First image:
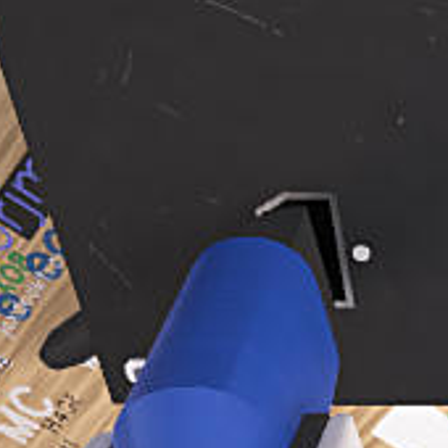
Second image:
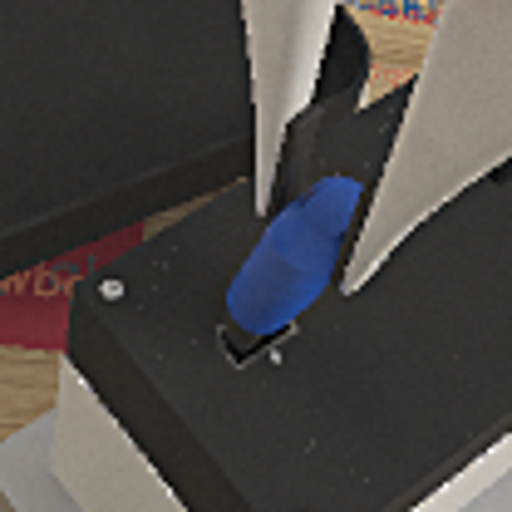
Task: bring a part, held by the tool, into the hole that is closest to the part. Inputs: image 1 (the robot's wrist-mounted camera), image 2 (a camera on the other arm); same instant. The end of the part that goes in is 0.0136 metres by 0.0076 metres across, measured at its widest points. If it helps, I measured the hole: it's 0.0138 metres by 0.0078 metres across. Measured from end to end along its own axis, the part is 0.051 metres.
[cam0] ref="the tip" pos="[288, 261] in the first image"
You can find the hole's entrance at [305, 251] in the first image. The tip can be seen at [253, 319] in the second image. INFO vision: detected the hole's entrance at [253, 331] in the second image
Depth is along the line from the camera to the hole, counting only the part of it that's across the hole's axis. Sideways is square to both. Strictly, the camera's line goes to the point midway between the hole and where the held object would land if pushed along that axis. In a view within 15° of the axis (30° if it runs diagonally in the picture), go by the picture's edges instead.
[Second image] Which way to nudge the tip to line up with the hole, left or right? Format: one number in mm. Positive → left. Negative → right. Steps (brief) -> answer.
Tip at [253, 319], hole at [253, 331]
Gap along the axis ≈ 3.2 mm
Pushed straight in, it lands at [250, 327]
Its miss has a component of 4.3 px left
Scale that way ≈ 5.17 px/mm
Offset = 4.3 / 5.17 = 0.8 mm
Answer: -0.8
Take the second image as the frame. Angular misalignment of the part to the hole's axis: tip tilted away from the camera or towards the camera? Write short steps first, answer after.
Tip at [253, 319]
50 mm back along its center line: [334, 210]
If it were straight, that would be at [302, 177]
The difference has a component of 19.2 px towards the camera
At about 5.11 px/mm, that's 19.2 / 5.11 = 3.8 mm
Its tail end leans asin(3.8 / 50) = 4° that way, so its tip points away from the camera
Answer: Away
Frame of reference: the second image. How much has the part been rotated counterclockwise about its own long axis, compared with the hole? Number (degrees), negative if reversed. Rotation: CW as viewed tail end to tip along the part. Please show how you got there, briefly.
Across its tip, its midline runs from [239, 305] to [266, 334]
Matched to the hole, that would run from [241, 304] to [264, 335]
So it's rolled about 6° counterclockwise
Answer: 6
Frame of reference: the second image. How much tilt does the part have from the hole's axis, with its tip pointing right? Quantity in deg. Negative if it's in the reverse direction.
-7
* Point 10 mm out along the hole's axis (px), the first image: [280, 287]
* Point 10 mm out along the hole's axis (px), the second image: [262, 307]
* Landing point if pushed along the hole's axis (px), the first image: [296, 250]
